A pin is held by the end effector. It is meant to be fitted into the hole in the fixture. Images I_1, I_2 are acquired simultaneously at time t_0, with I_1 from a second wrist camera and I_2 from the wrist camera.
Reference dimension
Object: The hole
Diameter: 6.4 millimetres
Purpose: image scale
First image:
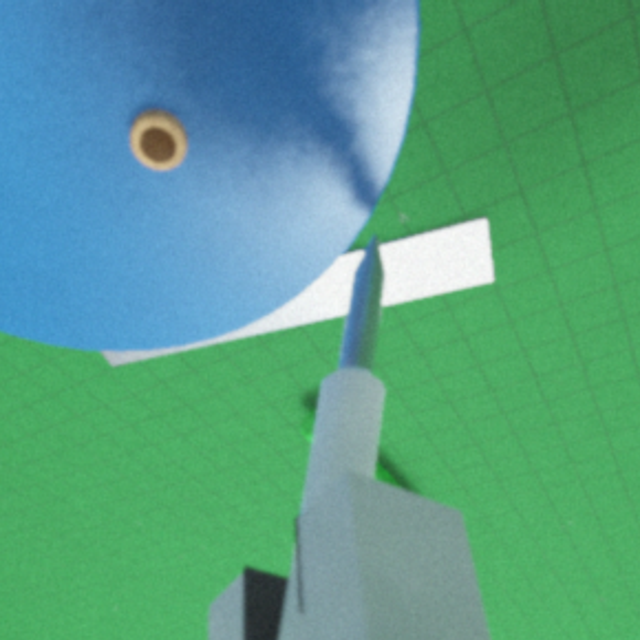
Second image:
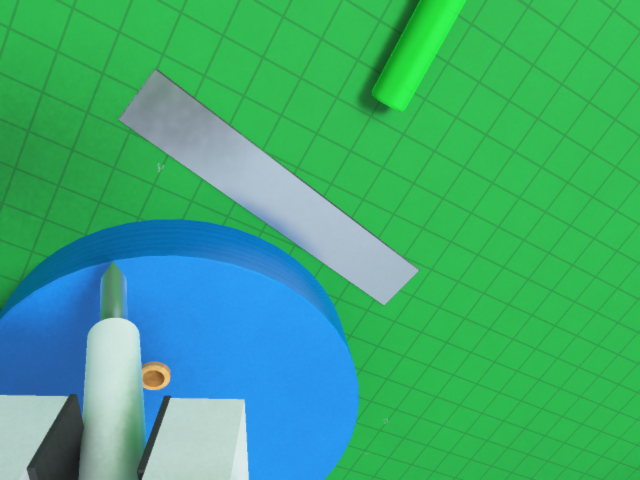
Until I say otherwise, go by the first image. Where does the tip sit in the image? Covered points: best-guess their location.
(375, 236)
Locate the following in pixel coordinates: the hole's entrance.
(157, 145)
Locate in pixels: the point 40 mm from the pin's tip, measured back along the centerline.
(346, 429)
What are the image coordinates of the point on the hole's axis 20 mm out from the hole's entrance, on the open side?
(139, 226)
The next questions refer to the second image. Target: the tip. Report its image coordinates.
(113, 263)
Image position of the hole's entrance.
(153, 378)
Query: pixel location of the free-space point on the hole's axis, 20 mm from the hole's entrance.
(145, 429)
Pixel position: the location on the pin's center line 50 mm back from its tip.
(113, 395)
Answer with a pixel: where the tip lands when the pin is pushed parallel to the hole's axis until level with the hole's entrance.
(114, 260)
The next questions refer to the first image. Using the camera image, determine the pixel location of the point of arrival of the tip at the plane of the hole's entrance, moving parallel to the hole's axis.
(375, 230)
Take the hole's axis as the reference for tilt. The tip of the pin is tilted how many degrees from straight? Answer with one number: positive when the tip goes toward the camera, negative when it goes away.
+8°
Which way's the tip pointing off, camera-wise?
Toward the camera.
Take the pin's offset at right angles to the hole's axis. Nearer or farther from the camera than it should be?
farther
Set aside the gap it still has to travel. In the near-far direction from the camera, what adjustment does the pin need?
Move it nearer the camera.
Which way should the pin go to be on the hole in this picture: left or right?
left
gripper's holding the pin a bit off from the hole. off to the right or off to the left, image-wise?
to the right
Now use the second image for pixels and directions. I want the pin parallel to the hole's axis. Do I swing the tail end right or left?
left
